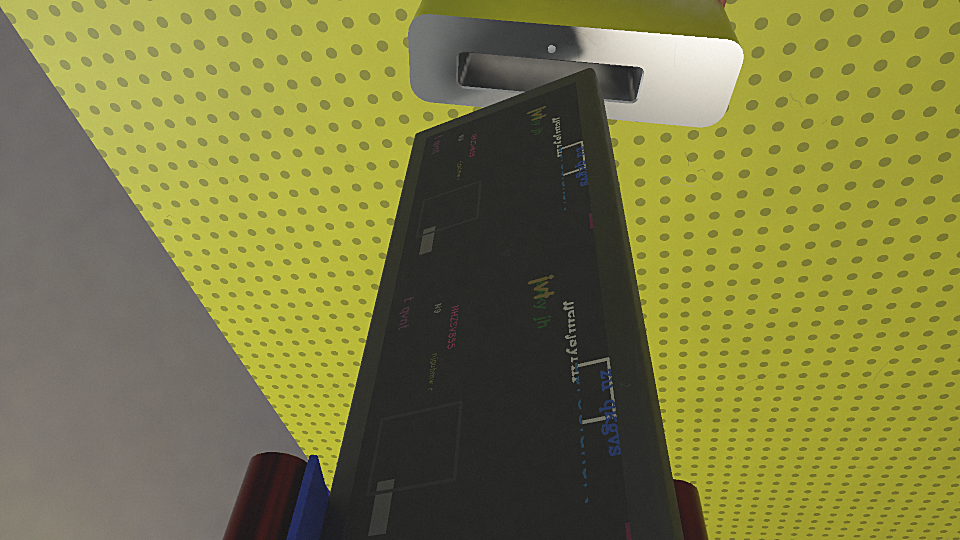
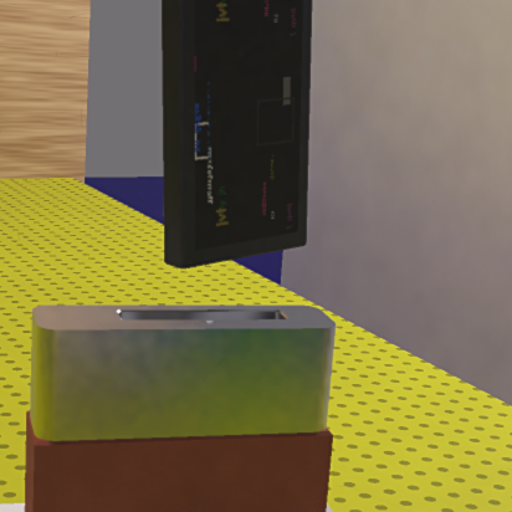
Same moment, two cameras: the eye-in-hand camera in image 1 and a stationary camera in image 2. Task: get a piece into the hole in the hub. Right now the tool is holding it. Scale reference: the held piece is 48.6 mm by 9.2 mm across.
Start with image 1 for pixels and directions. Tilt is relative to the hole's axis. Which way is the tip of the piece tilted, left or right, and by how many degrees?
Left, 3 degrees
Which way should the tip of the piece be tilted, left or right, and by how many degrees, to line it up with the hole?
Right, 3 degrees
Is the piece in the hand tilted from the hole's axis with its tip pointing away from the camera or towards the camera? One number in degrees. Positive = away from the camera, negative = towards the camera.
0
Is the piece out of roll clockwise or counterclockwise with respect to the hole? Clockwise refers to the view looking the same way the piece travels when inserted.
counterclockwise
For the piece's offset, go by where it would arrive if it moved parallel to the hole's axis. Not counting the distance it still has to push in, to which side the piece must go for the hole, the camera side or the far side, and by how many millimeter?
To the camera side, 2.8 mm.
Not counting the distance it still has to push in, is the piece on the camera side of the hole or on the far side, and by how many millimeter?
On the far side, 2.8 mm.
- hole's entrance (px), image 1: (548, 77)
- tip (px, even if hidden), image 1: (505, 116)
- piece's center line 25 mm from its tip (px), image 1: (503, 172)
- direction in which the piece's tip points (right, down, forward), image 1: [0.05, -0.69, 0.72]
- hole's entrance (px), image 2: (203, 314)
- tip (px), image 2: (238, 254)
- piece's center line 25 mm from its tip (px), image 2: (238, 170)
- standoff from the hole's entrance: 17.7 mm
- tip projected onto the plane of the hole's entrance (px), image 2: (234, 312)
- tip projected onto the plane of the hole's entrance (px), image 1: (511, 83)
